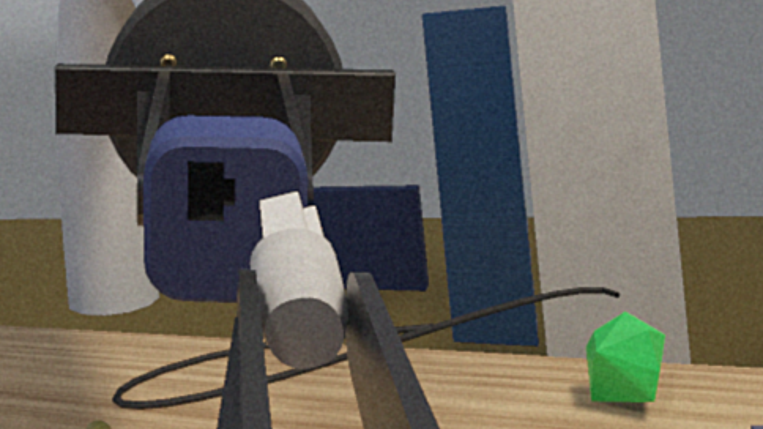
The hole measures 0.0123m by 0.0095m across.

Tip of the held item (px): (287,226)
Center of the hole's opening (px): (205,191)
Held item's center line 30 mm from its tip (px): (301,317)
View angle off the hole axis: 20°
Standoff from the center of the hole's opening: 19 mm
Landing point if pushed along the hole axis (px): (280,188)

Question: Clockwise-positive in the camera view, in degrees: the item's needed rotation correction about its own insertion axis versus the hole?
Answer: 17°

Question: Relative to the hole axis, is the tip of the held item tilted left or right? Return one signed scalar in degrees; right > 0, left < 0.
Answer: 1

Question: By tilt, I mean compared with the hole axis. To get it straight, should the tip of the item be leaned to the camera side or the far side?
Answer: Lean it 2° to the far side.

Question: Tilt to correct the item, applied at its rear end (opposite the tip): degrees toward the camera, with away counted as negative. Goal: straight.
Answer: 2°
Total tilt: 2°
